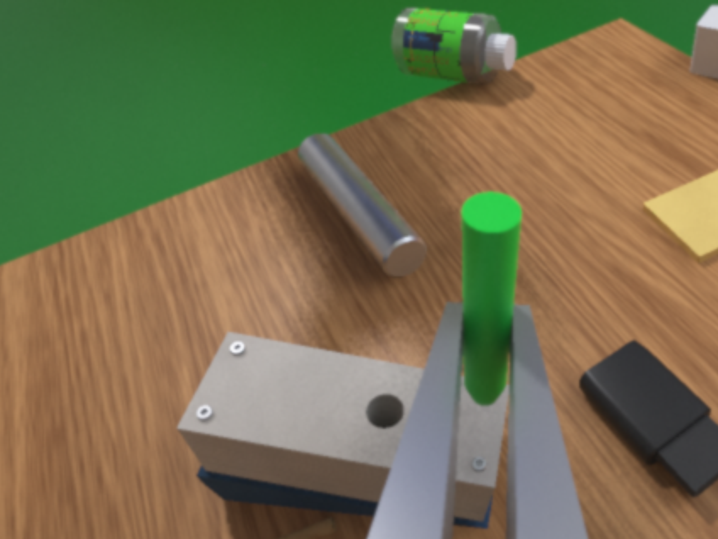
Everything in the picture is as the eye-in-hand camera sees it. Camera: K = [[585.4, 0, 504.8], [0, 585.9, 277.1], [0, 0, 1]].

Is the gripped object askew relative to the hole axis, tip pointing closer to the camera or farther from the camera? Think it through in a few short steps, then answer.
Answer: Tip at [484, 393]
50 mm back along its center line: [489, 262]
If it were straight, that would be at [513, 271]
The difference has a component of 8.2 px farther from the camera
At about 3.91 px/mm, that's 8.2 / 3.91 = 2.1 mm
Its back end leans asin(2.1 / 50) = 2° that way, so its tip points closer to the camera
Answer: closer
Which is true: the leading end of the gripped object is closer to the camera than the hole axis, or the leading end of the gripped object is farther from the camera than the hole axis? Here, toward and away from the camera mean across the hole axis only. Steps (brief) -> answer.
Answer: Tip at [484, 393], hole at [385, 410]
Gap along the axis ≈ 27.7 mm
Pushed straight in, it lands at [474, 438]
Its miss has a component of 22.1 px closer to the camera
Scale that way ≈ 3.15 px/mm
Offset = 22.1 / 3.15 = 7.0 mm
Answer: closer
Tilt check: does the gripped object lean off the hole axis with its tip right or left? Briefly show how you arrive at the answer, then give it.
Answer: Tip at [484, 393]
50 mm back along its center line: [489, 262]
If it were straight, that would be at [513, 271]
The difference has a component of 23.3 px left
At about 5.1 px/mm, that's 23.3 / 5.1 = 4.6 mm
Its back end leans asin(4.6 / 50) = 5° that way, so its tip points right
Answer: right
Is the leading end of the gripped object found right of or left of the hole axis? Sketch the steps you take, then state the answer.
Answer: Tip at [484, 393], hole at [385, 410]
Gap along the axis ≈ 27.7 mm
Pushed straight in, it lands at [474, 438]
Its miss has a component of 91.3 px right
Scale that way ≈ 3.38 px/mm
Offset = 91.3 / 3.38 = 27.0 mm
Answer: right
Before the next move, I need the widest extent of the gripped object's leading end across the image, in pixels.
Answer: 27 px
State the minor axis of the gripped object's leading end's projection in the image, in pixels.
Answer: 24 px
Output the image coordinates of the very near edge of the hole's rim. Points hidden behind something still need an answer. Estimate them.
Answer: [382, 428]
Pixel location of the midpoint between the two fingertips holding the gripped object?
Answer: [487, 315]
